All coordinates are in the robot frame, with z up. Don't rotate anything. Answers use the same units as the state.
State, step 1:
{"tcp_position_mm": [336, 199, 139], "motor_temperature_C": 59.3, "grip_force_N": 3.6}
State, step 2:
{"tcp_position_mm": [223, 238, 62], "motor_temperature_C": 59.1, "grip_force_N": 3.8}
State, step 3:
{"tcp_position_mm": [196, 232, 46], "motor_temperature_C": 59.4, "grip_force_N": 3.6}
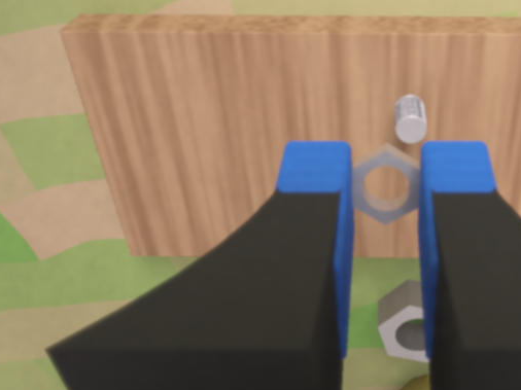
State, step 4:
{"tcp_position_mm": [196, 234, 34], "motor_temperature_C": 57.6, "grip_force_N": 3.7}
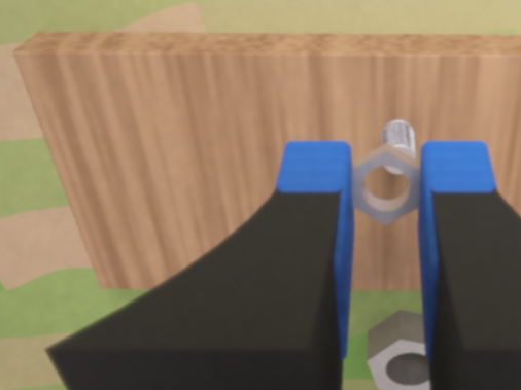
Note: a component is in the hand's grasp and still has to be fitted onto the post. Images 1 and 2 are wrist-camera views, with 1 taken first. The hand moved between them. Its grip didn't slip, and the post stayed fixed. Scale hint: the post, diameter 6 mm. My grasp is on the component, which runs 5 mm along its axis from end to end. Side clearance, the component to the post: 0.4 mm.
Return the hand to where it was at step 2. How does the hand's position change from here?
[27, 4, 28]
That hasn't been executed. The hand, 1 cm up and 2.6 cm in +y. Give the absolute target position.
[196, 260, 44]
